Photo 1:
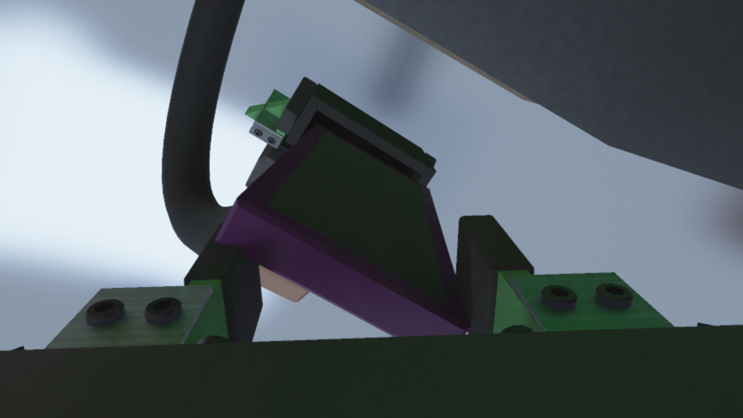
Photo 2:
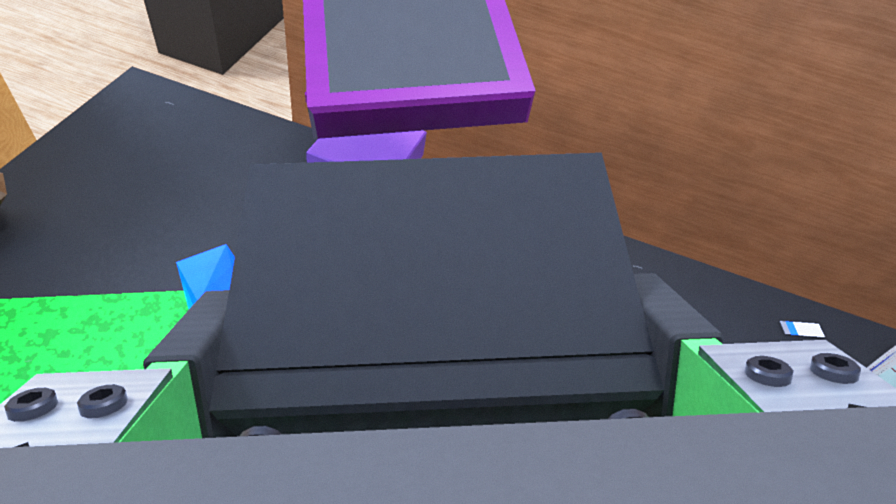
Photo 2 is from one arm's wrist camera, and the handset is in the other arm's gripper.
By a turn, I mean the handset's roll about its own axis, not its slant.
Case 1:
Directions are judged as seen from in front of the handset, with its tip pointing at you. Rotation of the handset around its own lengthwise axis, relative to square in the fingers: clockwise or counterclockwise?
counterclockwise
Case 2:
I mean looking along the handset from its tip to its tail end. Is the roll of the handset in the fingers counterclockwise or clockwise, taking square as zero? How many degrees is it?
counterclockwise, 31°
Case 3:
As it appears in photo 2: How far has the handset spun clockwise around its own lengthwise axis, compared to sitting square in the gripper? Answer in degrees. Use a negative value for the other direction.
-31
